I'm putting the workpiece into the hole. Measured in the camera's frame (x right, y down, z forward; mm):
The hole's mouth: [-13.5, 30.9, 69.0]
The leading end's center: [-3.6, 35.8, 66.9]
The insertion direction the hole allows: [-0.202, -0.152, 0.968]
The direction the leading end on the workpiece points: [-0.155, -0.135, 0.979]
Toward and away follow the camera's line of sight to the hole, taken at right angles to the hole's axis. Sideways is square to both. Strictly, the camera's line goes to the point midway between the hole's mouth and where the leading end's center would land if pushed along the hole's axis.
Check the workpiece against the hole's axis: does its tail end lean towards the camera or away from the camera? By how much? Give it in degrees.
towards, 1°

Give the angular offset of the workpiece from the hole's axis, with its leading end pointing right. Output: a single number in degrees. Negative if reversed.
3

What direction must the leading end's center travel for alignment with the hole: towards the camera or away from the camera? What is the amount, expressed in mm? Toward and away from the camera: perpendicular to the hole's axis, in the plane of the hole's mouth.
towards, 5 mm

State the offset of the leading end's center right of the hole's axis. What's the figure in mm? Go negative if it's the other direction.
9
